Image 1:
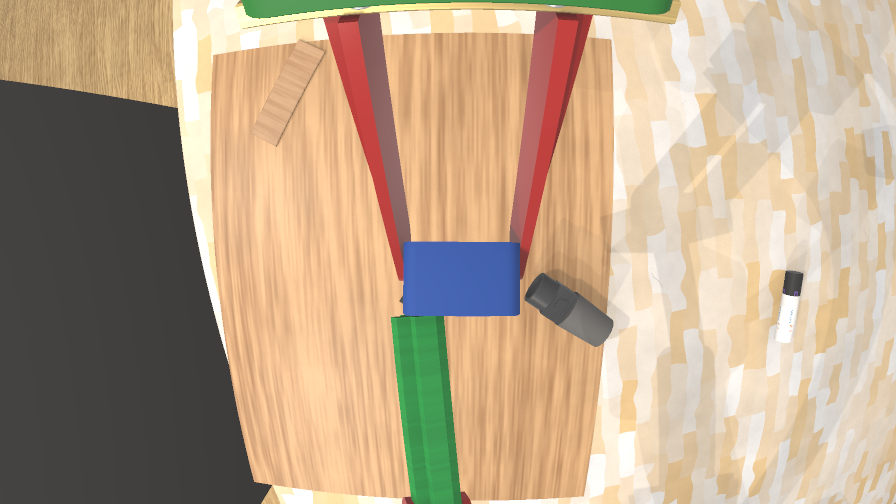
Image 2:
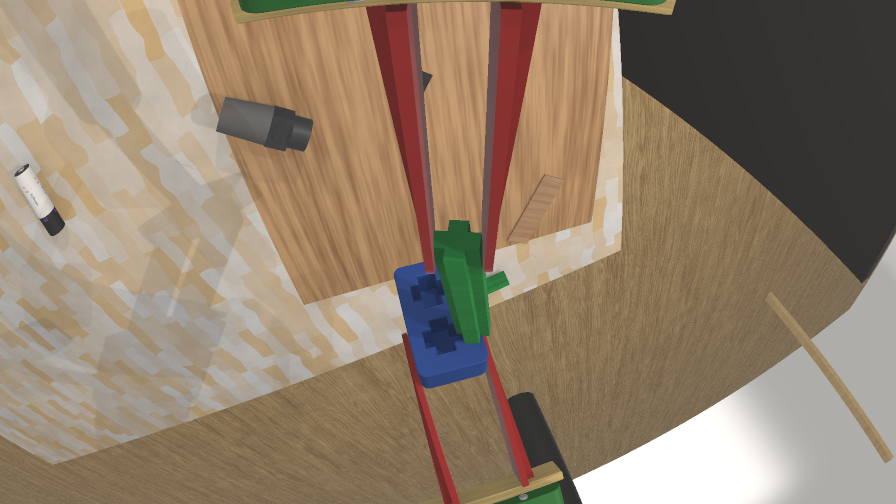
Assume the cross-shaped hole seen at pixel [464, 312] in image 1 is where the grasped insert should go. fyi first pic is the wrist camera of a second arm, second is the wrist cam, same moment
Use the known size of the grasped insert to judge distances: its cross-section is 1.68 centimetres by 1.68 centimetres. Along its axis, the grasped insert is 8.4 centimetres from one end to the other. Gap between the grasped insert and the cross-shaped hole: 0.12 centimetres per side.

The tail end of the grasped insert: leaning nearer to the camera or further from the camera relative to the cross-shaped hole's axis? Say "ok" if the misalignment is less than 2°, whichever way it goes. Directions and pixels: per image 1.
ok
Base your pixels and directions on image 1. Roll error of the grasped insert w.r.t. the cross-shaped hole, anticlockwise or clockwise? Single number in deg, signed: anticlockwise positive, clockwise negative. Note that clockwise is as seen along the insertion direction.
-22
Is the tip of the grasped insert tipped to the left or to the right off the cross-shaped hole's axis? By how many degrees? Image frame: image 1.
5° left
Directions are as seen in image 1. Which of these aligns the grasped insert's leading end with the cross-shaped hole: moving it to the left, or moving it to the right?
right
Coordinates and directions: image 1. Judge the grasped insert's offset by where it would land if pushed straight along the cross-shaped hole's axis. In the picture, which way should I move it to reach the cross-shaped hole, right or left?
right
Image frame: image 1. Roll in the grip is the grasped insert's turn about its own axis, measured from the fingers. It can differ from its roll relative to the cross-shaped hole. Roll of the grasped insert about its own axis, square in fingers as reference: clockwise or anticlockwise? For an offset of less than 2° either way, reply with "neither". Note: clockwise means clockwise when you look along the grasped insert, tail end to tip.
clockwise
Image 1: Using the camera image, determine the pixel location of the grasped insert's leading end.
(417, 315)
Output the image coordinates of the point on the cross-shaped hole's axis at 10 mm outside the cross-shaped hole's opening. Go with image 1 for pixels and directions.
(464, 341)
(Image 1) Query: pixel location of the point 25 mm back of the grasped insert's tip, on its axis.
(423, 386)
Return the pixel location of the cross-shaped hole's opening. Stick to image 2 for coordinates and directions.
(442, 334)
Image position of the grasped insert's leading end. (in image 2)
(473, 328)
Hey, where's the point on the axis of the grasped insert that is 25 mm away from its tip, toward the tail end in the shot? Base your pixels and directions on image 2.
(469, 308)
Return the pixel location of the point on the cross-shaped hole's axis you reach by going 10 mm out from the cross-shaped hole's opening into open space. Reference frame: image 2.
(441, 327)
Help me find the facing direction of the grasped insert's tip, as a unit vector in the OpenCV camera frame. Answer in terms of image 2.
[0.09, 0.51, 0.85]
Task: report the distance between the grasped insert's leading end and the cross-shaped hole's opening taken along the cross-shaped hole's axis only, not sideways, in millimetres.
1.0
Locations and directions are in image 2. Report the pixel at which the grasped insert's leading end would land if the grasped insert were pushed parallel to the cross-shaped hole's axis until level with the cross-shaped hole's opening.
(473, 329)
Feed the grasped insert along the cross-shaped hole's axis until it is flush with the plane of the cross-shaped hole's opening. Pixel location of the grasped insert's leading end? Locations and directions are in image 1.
(417, 312)
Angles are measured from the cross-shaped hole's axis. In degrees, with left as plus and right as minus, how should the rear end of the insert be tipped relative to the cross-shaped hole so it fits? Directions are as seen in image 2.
-5°
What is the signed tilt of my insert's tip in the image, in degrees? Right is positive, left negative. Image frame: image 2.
5°
